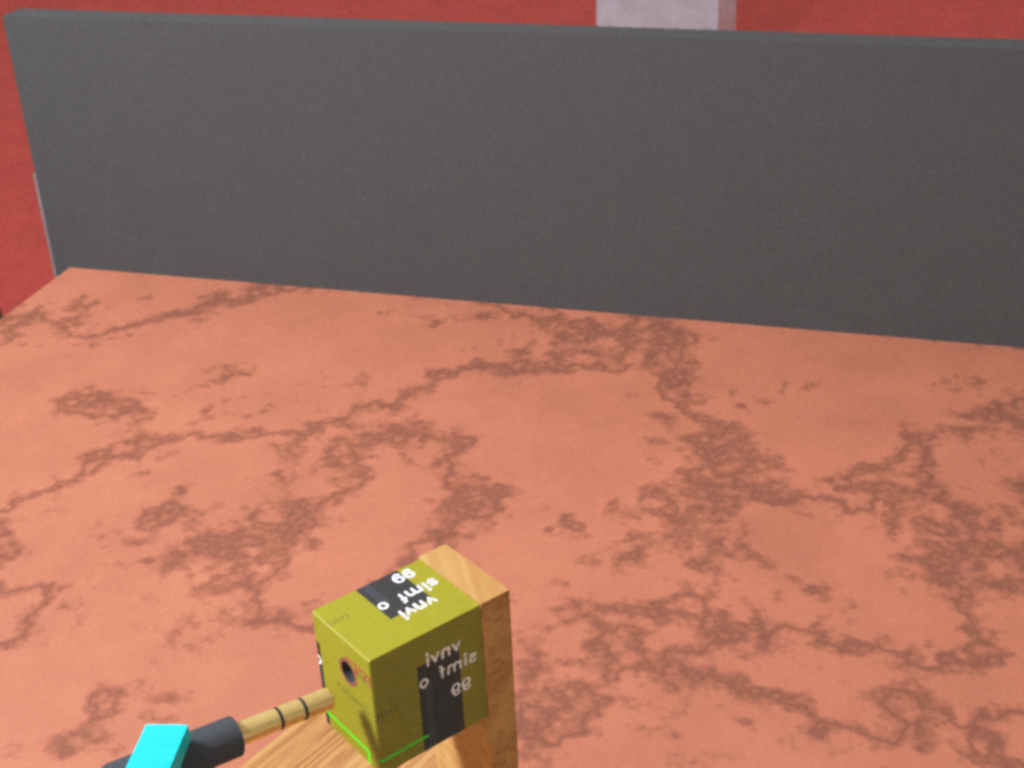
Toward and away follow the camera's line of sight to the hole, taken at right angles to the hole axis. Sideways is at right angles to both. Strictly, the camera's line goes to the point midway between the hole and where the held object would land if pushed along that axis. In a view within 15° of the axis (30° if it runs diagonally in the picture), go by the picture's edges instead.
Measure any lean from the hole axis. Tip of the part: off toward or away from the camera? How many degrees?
Away, 5°

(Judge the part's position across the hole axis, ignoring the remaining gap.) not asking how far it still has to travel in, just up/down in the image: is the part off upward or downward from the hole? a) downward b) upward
a

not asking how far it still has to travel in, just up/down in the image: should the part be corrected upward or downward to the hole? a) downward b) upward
b

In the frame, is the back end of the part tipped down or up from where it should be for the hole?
up
